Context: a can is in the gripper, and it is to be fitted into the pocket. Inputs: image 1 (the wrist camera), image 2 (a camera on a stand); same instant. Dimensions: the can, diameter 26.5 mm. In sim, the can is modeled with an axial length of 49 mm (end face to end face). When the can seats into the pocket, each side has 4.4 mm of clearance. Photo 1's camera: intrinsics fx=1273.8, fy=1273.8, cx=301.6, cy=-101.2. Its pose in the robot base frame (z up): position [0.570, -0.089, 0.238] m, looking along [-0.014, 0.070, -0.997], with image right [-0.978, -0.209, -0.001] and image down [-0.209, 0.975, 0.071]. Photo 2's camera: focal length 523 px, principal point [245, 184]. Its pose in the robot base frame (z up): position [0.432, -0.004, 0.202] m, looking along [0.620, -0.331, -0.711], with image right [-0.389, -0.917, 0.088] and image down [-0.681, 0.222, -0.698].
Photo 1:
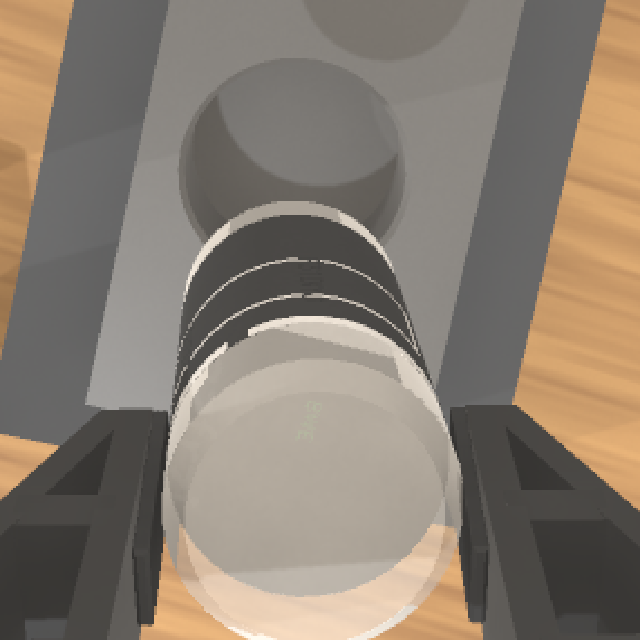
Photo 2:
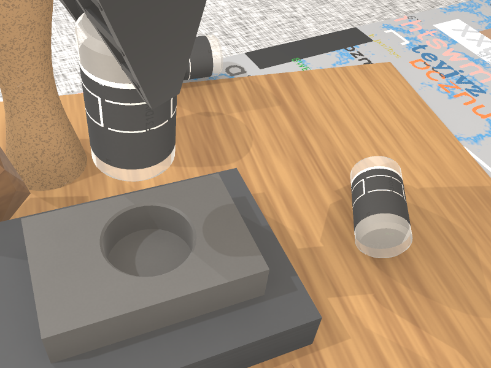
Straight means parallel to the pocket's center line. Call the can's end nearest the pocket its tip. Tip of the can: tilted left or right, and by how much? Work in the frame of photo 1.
Left by 3°

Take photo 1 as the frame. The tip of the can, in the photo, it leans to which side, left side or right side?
left

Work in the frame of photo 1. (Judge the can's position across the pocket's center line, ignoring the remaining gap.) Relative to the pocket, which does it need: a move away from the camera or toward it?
toward

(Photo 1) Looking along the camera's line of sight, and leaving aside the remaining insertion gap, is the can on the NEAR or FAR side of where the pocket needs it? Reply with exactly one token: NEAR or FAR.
FAR

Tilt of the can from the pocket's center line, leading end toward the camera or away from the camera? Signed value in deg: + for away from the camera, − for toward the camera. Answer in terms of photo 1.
0
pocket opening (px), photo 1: [295, 173]
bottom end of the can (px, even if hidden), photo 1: [291, 300]
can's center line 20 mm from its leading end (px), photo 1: [298, 370]
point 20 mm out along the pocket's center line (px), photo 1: [294, 213]
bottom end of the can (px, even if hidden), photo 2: [134, 155]
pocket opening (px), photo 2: [148, 237]
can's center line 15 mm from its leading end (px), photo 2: [132, 121]
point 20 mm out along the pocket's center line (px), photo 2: [146, 203]
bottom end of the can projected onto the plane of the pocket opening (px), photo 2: [141, 240]
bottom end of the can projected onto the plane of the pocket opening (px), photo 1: [293, 192]

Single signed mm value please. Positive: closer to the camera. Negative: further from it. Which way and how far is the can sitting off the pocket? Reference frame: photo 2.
1

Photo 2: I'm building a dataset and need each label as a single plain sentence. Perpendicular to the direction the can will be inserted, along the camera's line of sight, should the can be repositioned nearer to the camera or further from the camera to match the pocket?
It should be repositioned further from the camera.
